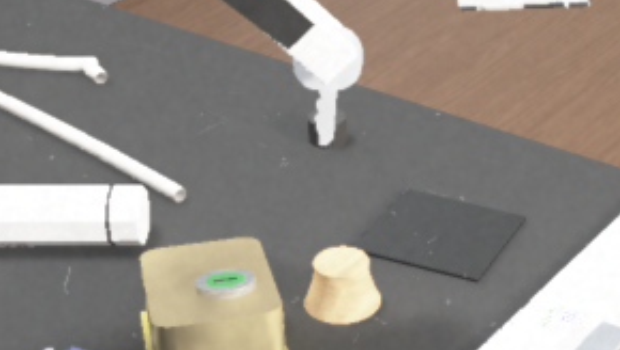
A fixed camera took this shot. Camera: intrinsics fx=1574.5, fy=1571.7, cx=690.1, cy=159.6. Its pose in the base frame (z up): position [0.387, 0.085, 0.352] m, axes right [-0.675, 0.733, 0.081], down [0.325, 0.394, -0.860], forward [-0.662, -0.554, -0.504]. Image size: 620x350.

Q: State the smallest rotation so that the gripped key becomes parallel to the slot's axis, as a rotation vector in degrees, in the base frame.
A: [10, 2, 1]
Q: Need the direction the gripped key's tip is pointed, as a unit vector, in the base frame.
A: [0.12, 0.02, -0.99]
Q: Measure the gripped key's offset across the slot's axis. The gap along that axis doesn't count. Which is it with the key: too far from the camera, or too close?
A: Too far from the camera, 22.3 mm.
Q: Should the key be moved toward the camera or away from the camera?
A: toward the camera
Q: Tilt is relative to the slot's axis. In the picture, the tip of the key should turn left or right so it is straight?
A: right
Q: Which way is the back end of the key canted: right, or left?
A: It's canted right.
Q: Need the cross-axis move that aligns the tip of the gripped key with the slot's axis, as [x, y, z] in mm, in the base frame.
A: [42.2, -0.7, 3.9]
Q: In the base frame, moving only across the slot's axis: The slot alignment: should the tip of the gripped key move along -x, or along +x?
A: +x
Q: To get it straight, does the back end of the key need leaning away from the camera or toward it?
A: Away from the camera
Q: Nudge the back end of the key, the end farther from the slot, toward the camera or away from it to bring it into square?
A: Away from it
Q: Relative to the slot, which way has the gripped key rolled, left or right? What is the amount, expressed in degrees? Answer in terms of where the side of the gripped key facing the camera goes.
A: Hard to tell from this view: probably between 22° left and 26° right. A closer look or another angle would help.
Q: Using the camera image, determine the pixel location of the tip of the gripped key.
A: x=322, y=144
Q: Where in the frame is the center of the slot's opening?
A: x=225, y=279
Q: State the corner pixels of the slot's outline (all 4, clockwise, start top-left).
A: x=213, y=280, x=236, y=276, x=237, y=279, x=213, y=282
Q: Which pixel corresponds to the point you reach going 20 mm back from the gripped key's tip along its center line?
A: x=325, y=91
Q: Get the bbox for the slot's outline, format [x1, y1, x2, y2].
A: [213, 276, 237, 282]
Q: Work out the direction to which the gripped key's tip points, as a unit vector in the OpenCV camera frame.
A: [-0.15, 0.90, 0.41]
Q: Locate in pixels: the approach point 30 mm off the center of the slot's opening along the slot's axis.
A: x=216, y=196
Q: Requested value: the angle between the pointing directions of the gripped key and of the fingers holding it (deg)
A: 49°
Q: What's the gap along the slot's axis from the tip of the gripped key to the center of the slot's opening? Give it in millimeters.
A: 38.0 mm
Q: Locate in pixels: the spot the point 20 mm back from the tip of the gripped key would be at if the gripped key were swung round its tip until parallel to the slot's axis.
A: x=318, y=89
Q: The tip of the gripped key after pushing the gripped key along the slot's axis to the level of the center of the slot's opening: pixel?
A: x=330, y=245
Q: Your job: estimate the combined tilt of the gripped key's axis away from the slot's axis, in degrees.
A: 10°
